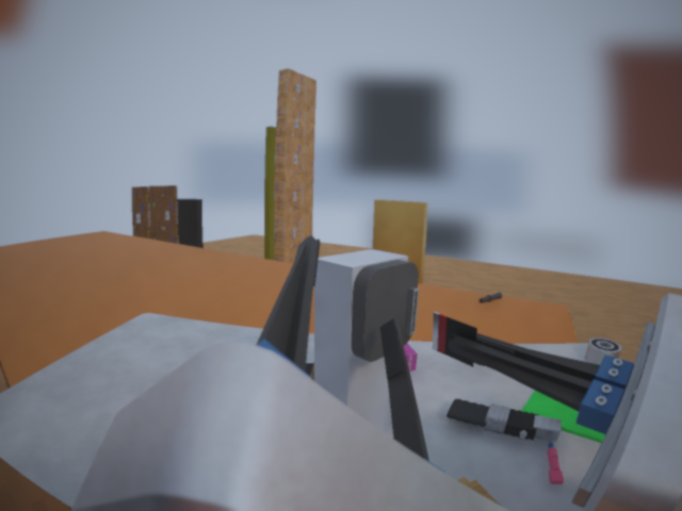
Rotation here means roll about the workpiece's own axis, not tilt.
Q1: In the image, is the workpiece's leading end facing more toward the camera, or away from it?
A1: Away

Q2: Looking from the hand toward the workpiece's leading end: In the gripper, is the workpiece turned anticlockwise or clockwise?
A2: Clockwise

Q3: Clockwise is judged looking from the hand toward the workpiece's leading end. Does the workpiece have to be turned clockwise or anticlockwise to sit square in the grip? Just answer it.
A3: Anticlockwise

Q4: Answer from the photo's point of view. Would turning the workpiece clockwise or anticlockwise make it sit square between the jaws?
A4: Anticlockwise
